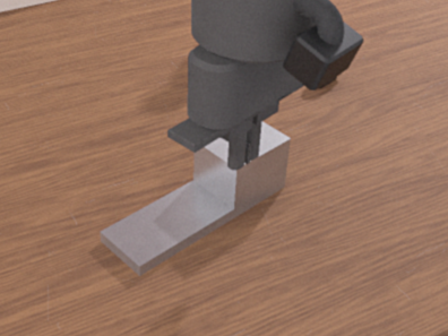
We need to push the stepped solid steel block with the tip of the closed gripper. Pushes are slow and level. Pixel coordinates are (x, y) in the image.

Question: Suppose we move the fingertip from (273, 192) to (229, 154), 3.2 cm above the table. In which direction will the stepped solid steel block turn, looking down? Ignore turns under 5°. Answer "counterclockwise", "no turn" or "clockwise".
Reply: counterclockwise
